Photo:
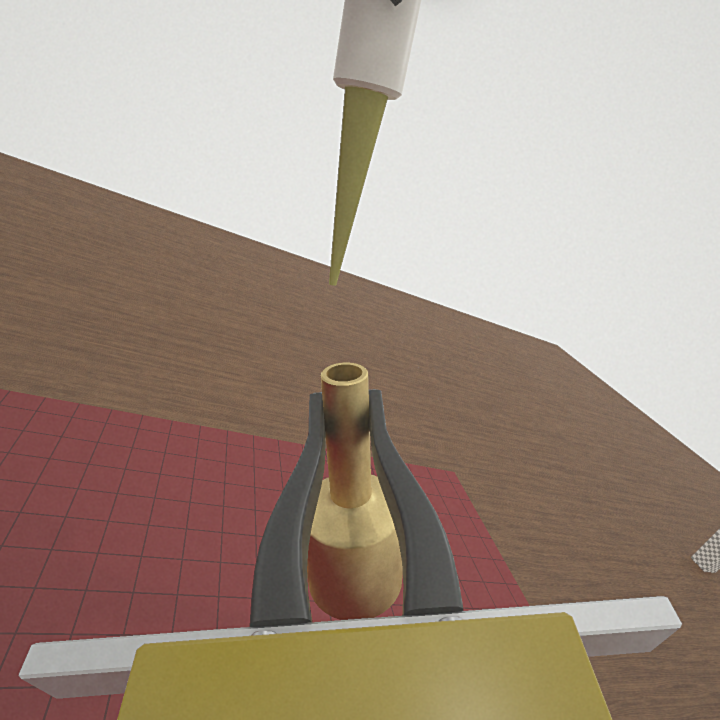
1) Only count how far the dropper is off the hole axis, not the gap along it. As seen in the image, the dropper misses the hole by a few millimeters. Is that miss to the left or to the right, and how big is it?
To the left, 2 mm
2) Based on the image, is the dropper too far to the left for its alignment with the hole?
Yes
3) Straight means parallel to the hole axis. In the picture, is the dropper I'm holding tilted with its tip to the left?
Yes
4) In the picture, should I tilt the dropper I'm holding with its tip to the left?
No
